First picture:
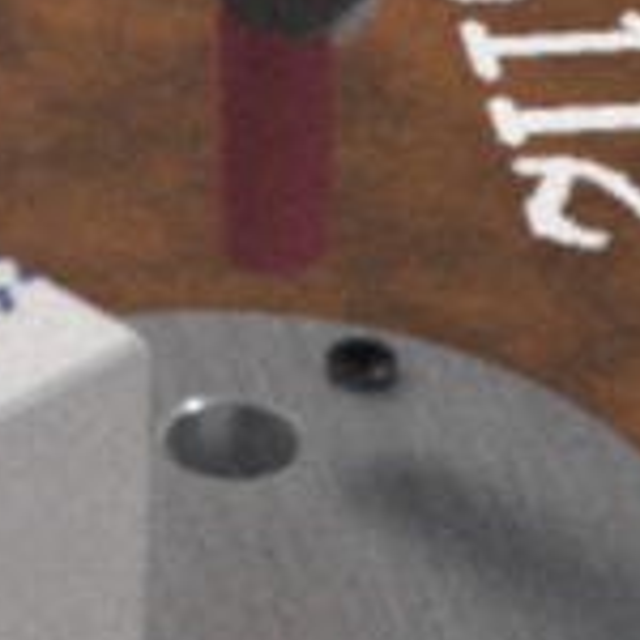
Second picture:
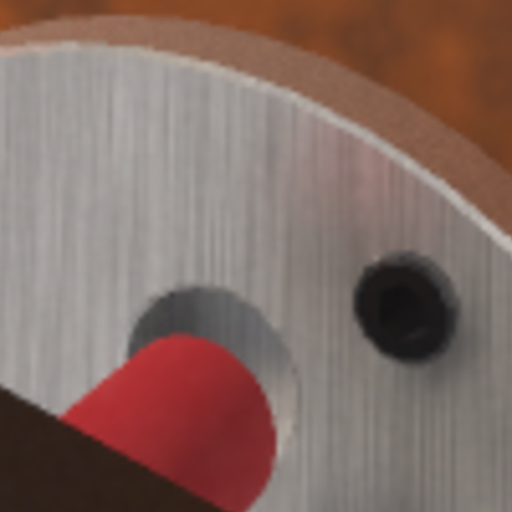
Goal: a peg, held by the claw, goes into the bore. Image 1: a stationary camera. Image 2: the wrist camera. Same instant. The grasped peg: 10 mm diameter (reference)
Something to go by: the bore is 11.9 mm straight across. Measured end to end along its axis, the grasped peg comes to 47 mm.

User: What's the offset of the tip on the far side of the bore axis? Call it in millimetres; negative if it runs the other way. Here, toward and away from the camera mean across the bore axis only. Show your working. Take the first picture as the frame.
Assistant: The first picture: tip at (273, 248), bore at (232, 437)
The second picture: tip at (195, 425), bore at (207, 384)
Let g be the gap along the axis, d the offset away from the first picture's camera, and s the offset to the right in the first picture
s ≈ 3.0 mm
In the first picture it looks 16.1 mm out along the axis: 0.83 g + 0.56 d = 16.1
In the second picture it looks 2.1 mm out along the axis: 0.43 g - 0.83 d - 0.35 s = 2.1
Solving: g = 16.3 mm, d = 4.6 mm
So: 4.6
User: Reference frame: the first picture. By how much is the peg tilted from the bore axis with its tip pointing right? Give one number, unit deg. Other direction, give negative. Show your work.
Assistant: Tip at (273, 248)
10 mm back along its center line: (273, 145)
If it were straight, that would be at (276, 148)
The difference has a component of 3.0 px left
At about 11.9 px/mm, that's 3.0 / 11.9 = 0.3 mm
Its tail end leans asin(0.3 / 10) = 2° that way, so its tip points right
So: 2
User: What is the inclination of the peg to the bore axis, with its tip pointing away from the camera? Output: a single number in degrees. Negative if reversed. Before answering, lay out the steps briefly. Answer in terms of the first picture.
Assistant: If it were straight, the peg would be seen about 58° from end-on
It's seen about 60° from end-on
Its tail end leans 60 - 58 = 2° away from the camera, so its tip points toward the camera
So: -2
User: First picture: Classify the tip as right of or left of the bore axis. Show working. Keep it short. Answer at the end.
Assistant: Tip at (273, 248), bore at (232, 437)
Gap along the axis ≈ 16.3 mm
Pushed straight in, it lands at (268, 408)
Its miss has a component of 34.9 px right
Scale that way ≈ 11.65 px/mm
Offset = 34.9 / 11.65 = 3.0 mm
So: right
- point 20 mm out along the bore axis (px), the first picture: (238, 239)
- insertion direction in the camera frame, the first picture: [-0.01, 0.87, 0.49]
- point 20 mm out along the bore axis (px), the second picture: (107, 501)
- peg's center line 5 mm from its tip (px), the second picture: (169, 451)
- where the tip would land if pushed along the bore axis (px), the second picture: (268, 336)
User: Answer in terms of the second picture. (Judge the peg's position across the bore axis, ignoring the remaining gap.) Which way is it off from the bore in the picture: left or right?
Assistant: Right
